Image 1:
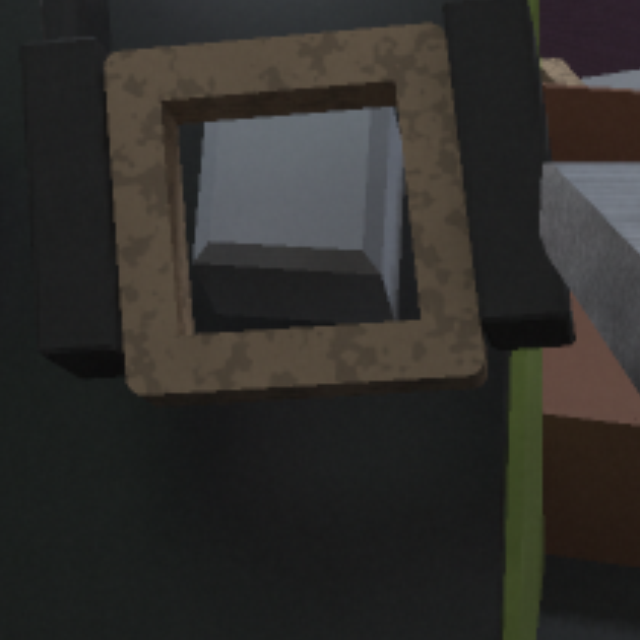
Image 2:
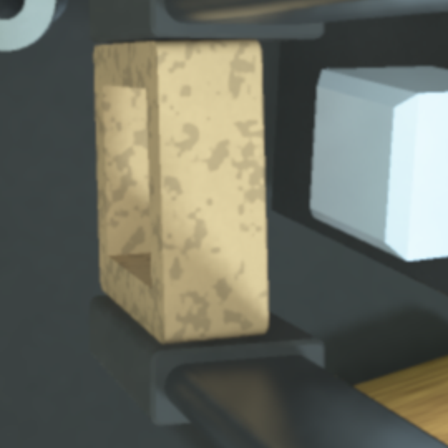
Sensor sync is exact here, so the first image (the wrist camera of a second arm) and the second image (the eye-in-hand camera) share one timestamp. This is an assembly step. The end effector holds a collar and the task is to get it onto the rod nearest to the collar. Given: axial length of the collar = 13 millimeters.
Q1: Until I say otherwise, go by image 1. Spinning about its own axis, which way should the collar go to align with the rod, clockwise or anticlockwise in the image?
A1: It should go clockwise.
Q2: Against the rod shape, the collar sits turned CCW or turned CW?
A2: CCW
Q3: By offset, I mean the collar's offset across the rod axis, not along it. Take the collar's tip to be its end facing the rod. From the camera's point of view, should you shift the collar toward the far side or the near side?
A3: The far side
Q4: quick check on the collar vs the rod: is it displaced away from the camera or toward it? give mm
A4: toward the camera, 11.2 mm
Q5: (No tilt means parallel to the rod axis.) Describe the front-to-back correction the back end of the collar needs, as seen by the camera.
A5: Leaning away from the camera
